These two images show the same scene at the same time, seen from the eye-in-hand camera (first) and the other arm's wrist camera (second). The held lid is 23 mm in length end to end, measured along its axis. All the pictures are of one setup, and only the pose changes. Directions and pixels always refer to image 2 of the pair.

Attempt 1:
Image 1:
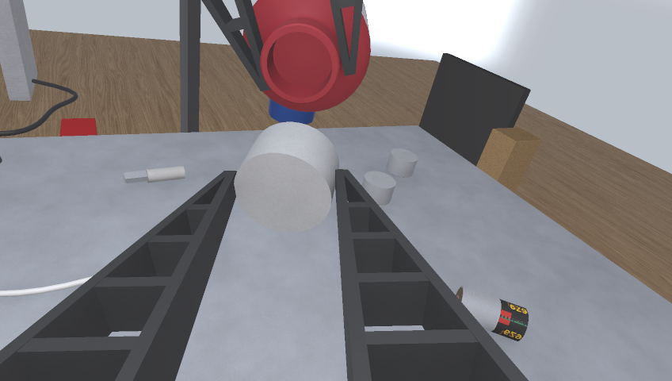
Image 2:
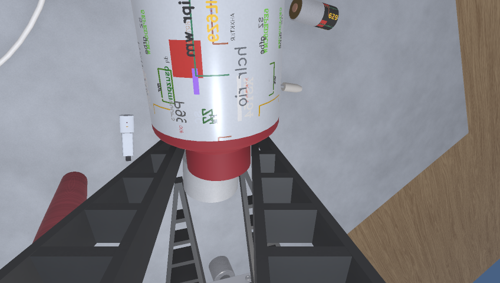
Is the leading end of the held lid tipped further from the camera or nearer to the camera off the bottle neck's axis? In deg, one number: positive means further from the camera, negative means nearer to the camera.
-4

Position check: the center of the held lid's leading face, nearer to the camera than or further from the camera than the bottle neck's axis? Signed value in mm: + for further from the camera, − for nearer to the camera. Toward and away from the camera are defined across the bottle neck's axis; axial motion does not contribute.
35

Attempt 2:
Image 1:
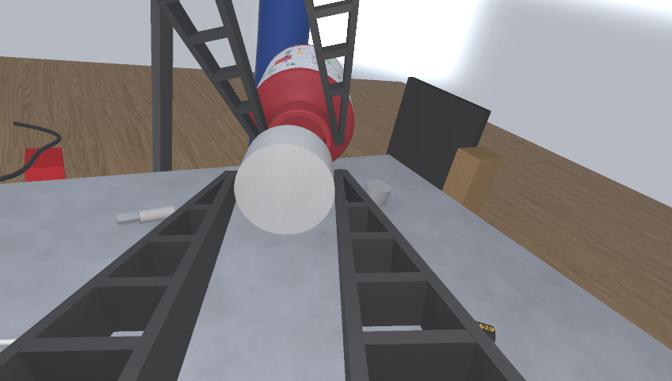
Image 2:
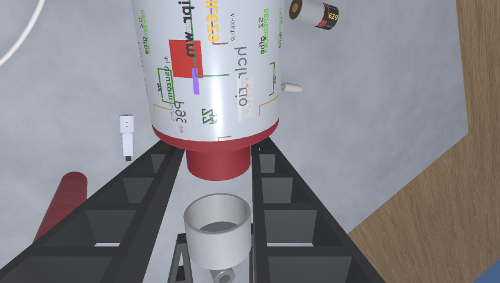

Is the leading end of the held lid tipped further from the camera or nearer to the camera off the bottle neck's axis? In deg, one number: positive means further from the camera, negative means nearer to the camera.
4

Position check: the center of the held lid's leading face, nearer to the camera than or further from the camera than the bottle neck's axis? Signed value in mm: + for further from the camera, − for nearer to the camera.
-1

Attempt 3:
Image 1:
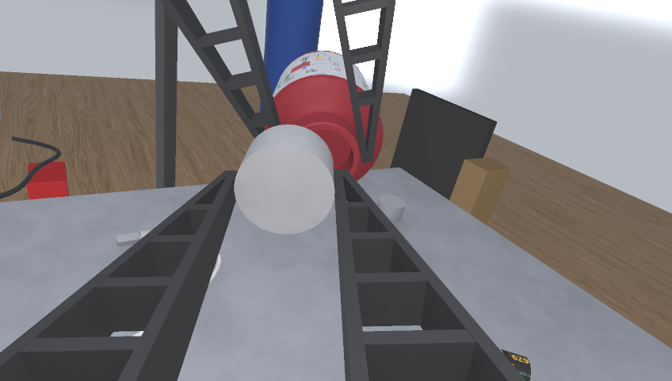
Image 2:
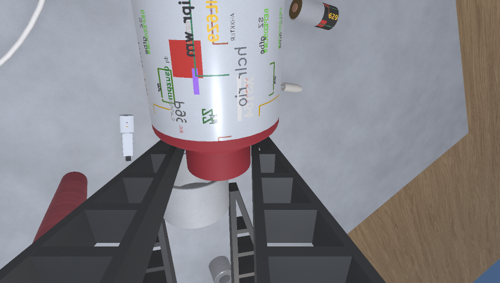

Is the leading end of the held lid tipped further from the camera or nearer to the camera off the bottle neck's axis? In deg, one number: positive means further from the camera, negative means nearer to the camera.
1

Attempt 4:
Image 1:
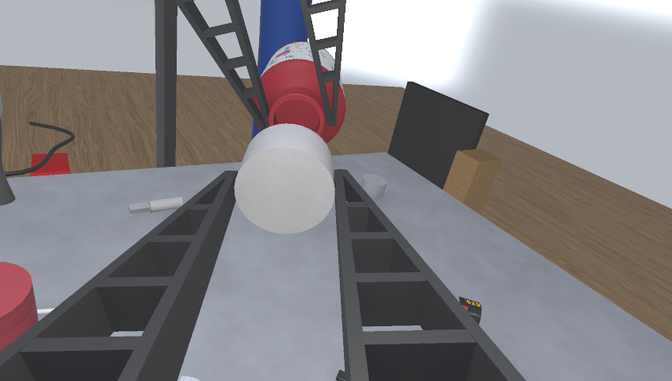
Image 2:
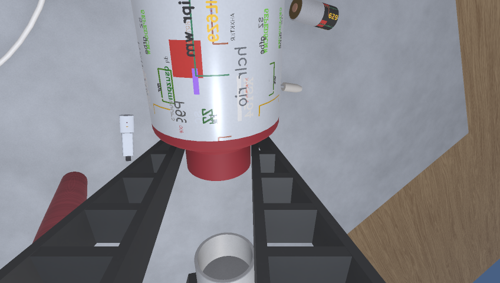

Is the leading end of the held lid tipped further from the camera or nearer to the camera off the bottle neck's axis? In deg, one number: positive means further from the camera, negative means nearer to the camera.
-1

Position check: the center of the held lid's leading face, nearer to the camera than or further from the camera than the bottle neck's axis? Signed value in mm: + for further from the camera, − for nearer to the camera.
-3
